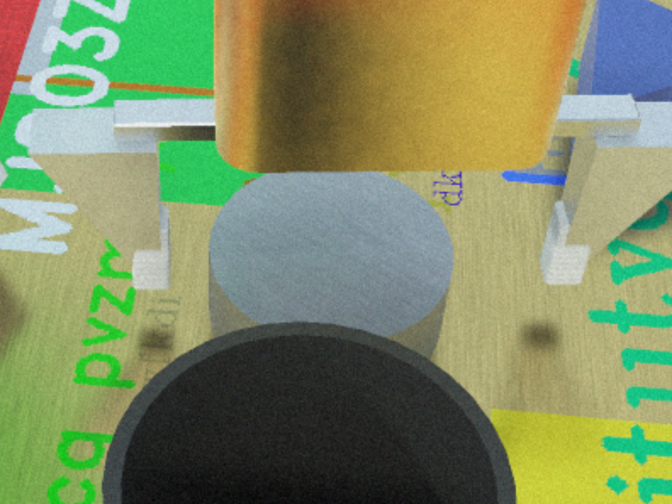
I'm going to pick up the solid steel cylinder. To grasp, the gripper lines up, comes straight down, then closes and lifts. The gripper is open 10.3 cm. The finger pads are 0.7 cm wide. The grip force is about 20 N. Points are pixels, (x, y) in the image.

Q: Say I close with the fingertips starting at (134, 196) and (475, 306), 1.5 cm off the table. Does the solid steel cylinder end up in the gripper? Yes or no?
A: Yes
